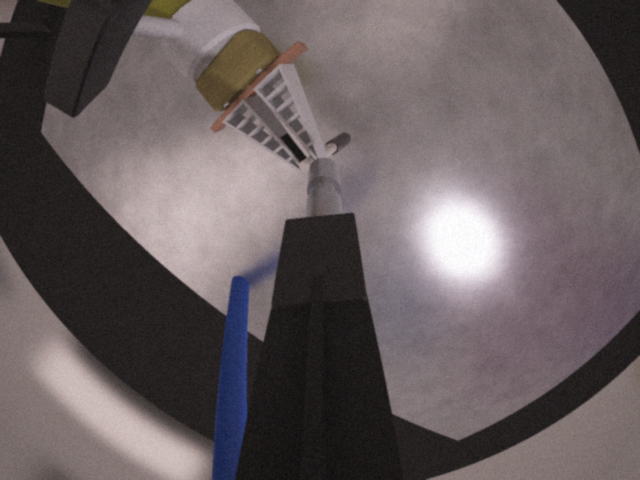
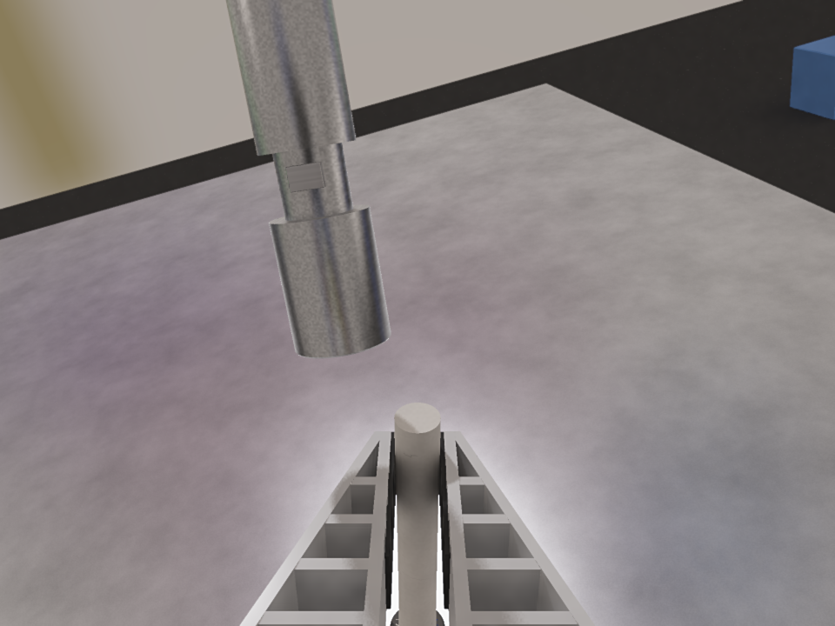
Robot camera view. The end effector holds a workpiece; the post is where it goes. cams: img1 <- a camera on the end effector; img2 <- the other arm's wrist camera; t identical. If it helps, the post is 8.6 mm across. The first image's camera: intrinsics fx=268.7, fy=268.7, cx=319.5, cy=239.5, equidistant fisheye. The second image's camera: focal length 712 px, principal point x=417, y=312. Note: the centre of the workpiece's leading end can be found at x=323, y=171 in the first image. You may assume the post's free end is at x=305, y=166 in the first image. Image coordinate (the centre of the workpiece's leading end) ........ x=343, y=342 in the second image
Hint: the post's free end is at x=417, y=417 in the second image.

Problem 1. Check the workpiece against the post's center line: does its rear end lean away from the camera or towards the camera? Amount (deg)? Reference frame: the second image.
Away, 18 deg

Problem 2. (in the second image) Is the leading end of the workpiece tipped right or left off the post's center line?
Right

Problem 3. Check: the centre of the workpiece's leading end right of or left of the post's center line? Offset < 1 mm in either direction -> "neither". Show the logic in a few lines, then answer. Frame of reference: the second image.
Leading end at x=343, y=342, post at x=417, y=417
Gap along the axis ≈ 11.0 mm
Pushed straight on, it lands at x=346, y=388
Its miss has a component of 69.7 px left
Scale that way ≈ 5.28 px/mm
Offset = 69.7 / 5.28 = 13.2 mm
So: Left

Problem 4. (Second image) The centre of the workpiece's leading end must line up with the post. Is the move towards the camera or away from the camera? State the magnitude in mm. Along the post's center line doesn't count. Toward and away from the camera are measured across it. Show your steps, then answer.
The second image: leading end at x=343, y=342, post at x=417, y=417
The first image: leading end at x=323, y=171, post at x=305, y=166
Let g be the gap along the axis, d the offset away from the second image's camera, and s the offset to the right in the second image
s ≈ -13.2 mm
In the second image it looks 13.9 mm out along the axis: 0.76 g + 0.65 d + 0.04 s = 13.9
In the first image it looks 8.8 mm across the axis (down is positive): 1.0 d + 0.05 s = 8.8
Solving: g = 10.9 mm, d = 9.5 mm
So: Towards, 9.5 mm
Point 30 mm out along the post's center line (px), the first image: x=286, y=180
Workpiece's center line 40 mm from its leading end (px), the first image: x=323, y=207
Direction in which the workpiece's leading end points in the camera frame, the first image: [0.01, -0.65, 0.76]
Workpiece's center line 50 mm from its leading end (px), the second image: x=291, y=62
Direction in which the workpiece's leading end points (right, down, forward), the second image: [0.15, 0.96, 0.25]
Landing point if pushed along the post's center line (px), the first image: x=328, y=166

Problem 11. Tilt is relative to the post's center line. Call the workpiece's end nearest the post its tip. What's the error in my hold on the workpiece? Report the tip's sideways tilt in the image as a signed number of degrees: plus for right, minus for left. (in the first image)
-18°

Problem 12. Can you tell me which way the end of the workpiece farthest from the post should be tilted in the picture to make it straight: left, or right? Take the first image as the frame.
Left

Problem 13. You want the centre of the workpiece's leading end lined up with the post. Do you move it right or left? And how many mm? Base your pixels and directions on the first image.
Left, 16.1 mm

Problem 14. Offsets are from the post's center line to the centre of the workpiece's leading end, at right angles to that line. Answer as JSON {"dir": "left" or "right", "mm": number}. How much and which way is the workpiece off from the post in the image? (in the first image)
{"dir": "right", "mm": 16.1}
